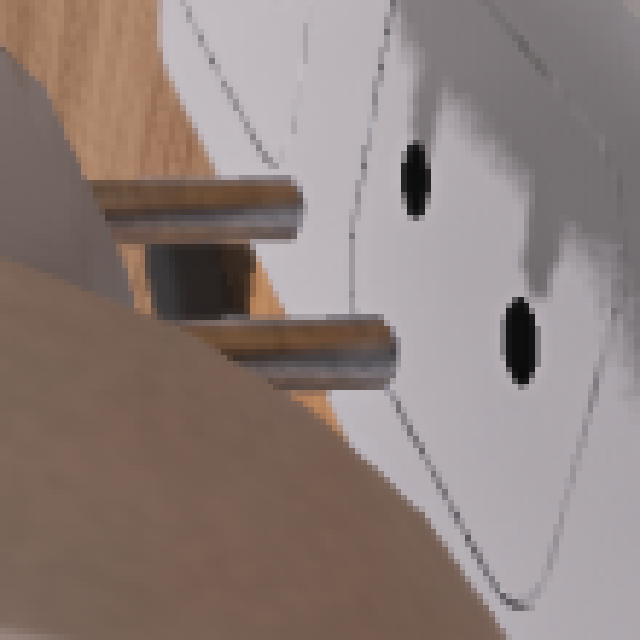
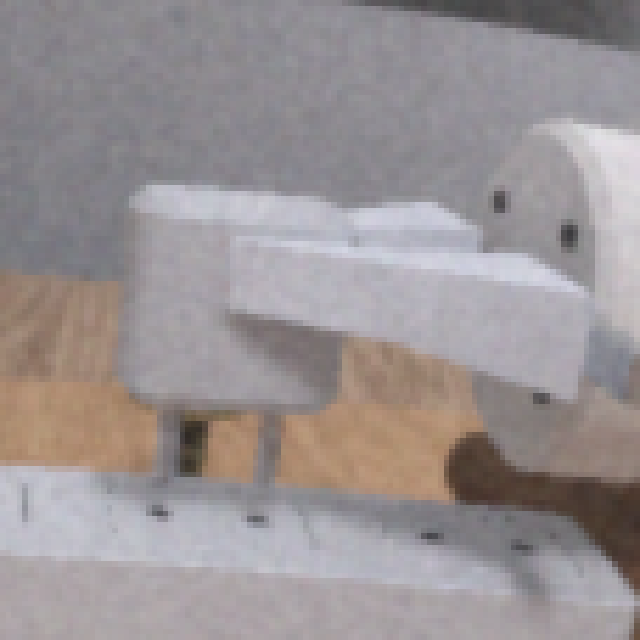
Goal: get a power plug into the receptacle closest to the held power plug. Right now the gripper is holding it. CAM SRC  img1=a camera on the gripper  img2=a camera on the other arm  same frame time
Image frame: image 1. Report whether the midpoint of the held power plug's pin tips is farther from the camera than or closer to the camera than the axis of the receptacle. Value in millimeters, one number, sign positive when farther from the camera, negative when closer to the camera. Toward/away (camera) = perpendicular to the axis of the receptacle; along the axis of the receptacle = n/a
1
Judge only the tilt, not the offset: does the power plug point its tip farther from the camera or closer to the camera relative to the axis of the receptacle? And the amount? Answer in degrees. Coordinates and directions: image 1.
0°
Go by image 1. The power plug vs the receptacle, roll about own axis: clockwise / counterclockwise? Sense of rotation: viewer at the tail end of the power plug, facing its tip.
counterclockwise
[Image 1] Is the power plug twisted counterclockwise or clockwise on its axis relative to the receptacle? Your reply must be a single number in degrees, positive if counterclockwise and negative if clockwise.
4
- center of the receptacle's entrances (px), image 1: (464, 256)
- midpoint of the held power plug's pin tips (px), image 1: (339, 275)
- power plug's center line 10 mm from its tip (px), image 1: (176, 279)
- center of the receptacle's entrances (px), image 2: (208, 517)
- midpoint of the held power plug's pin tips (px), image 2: (214, 482)
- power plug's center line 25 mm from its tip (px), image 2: (228, 353)
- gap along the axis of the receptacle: 8 mm
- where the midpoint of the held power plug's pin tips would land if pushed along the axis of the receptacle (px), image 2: (209, 519)
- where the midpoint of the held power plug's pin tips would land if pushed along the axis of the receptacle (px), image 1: (461, 271)
